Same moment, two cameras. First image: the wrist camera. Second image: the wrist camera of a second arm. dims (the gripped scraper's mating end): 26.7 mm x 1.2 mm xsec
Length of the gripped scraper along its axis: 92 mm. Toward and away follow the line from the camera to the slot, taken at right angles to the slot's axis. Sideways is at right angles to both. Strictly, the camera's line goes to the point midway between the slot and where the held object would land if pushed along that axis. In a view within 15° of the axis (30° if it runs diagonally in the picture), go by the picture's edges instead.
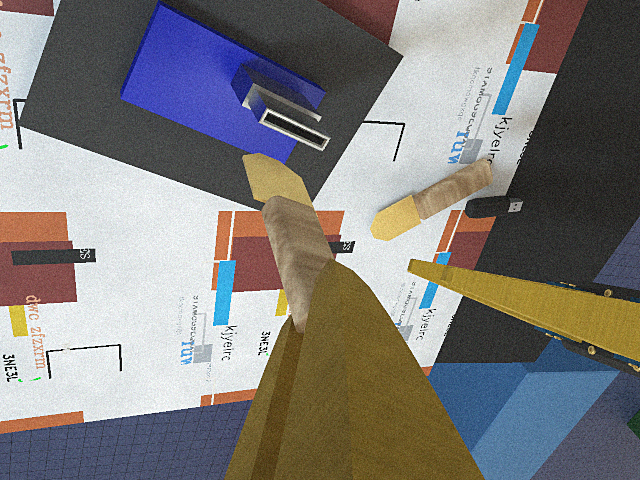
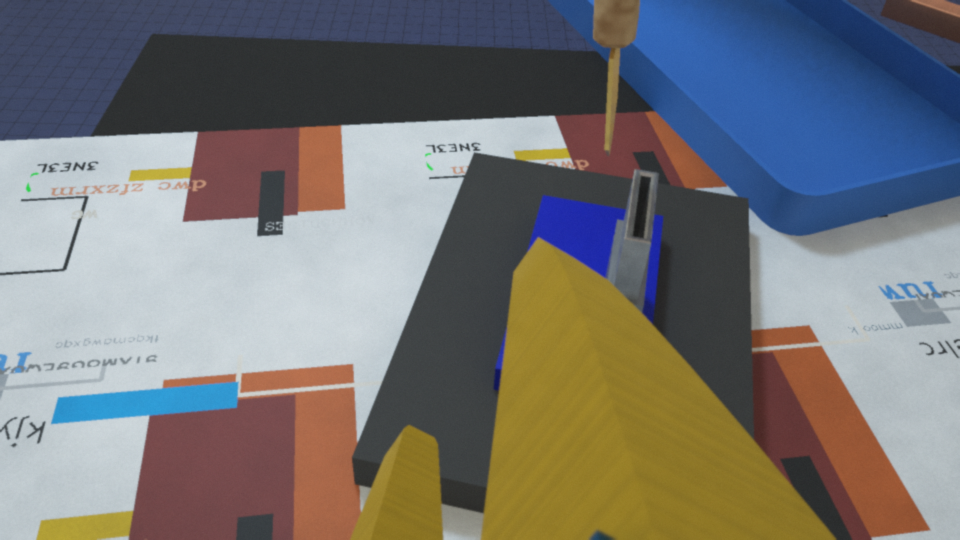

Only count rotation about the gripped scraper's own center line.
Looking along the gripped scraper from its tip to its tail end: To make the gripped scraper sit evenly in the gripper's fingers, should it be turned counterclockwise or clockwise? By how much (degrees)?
2° counterclockwise
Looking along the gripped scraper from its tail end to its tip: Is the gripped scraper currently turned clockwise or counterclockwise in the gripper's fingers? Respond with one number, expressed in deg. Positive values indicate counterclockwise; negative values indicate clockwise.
+2
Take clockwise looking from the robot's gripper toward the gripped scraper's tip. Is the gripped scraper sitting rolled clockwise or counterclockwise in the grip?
Counterclockwise
